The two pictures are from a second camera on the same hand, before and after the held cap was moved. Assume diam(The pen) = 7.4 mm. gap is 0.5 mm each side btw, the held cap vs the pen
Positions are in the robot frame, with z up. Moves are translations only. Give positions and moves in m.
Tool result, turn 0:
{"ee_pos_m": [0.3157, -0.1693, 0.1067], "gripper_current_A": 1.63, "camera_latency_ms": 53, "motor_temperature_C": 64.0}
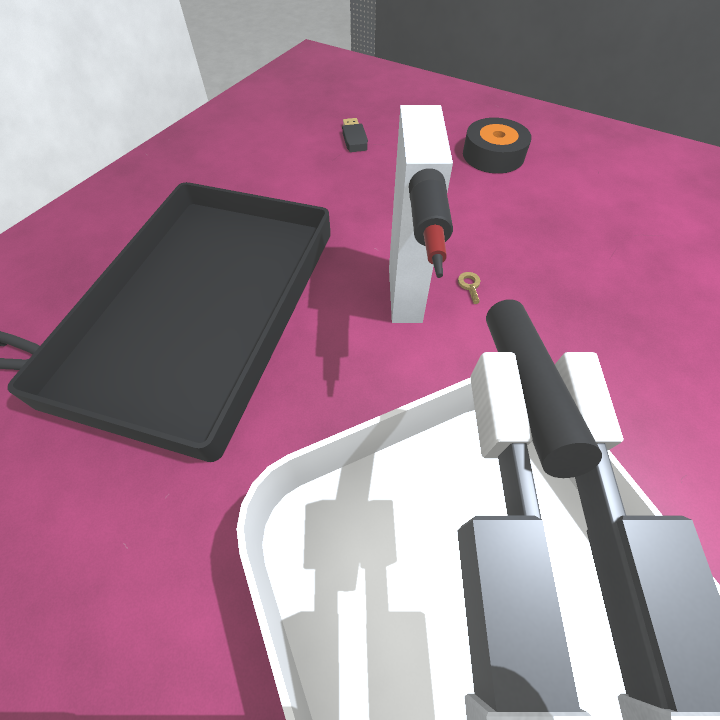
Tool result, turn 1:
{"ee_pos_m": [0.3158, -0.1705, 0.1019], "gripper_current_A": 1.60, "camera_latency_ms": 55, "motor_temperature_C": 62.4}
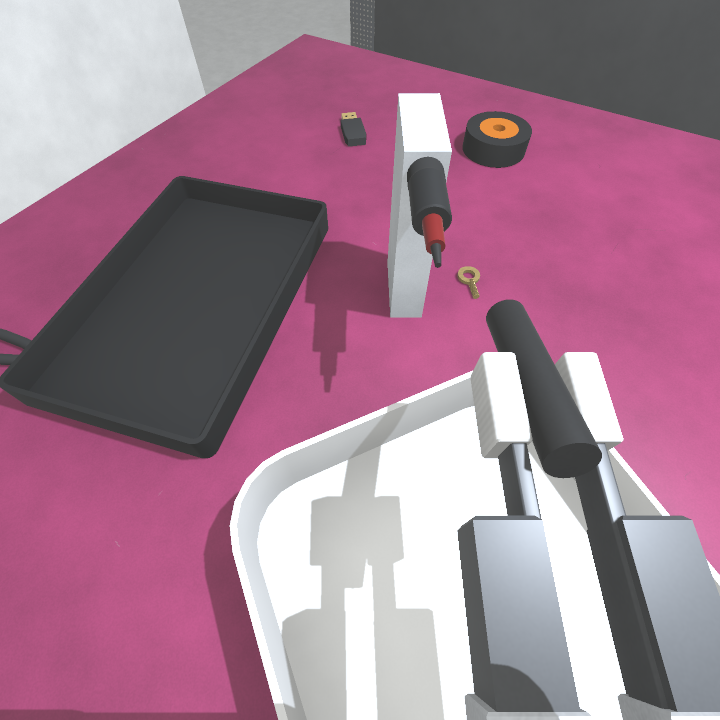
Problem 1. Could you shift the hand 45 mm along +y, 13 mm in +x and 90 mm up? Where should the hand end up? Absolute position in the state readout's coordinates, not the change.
[0.3288, -0.1255, 0.1919]
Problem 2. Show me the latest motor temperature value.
62.4 C
